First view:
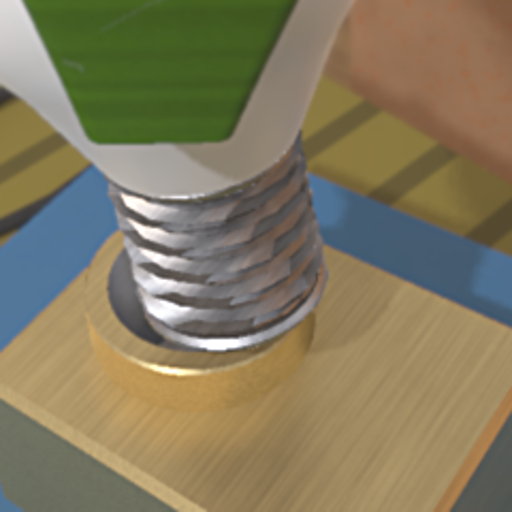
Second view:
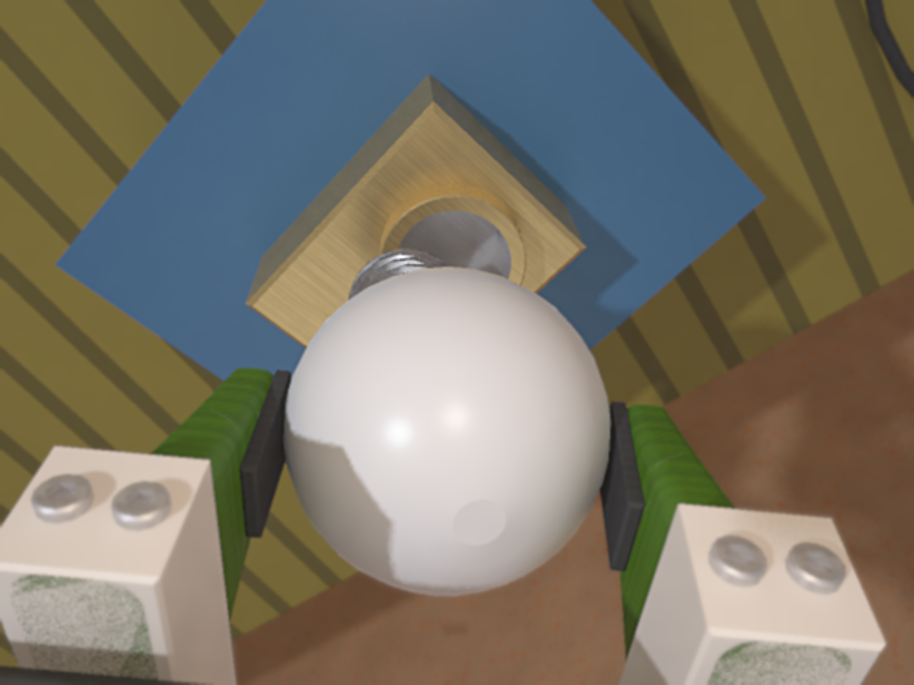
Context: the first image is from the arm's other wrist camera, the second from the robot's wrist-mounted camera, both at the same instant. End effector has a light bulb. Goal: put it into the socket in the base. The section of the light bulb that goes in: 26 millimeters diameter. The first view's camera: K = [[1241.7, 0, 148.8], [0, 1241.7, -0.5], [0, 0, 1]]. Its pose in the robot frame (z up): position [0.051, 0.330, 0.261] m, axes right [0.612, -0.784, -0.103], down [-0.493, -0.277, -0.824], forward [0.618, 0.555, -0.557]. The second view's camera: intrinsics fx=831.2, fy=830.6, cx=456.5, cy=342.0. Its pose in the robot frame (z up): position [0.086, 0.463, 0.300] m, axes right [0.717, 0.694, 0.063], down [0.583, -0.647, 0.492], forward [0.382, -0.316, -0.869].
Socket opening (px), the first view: (197, 279)
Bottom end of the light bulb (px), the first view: (234, 288)
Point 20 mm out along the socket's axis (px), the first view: (185, 177)
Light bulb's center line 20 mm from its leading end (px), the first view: (206, 169)
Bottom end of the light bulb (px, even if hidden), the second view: (404, 301)
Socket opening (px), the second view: (453, 265)
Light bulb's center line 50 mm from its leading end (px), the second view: (440, 407)
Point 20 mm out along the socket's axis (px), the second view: (459, 305)
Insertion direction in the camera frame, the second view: [-0.06, -0.49, 0.87]
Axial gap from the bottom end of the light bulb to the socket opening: 9 mm
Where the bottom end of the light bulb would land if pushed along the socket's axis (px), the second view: (404, 283)
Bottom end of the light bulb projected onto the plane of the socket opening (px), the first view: (238, 335)
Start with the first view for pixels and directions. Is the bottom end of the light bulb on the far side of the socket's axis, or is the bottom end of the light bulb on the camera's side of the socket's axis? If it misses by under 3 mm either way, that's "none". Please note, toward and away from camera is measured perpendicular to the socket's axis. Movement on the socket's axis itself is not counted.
Camera's side
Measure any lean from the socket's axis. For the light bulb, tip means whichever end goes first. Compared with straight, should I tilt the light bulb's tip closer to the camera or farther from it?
Farther from the camera.
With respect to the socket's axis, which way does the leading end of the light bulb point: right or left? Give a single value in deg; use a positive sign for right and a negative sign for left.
6
